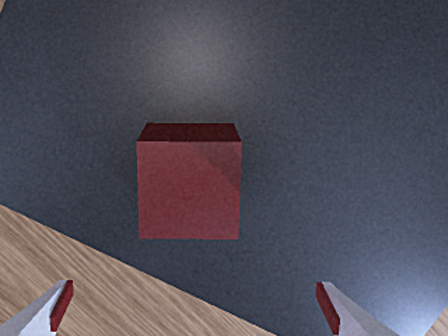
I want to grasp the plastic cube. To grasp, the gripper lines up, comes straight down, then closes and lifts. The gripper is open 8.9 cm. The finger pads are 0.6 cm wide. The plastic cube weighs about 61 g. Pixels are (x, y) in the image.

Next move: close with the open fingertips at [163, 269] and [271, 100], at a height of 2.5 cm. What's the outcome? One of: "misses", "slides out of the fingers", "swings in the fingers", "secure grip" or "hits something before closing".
secure grip
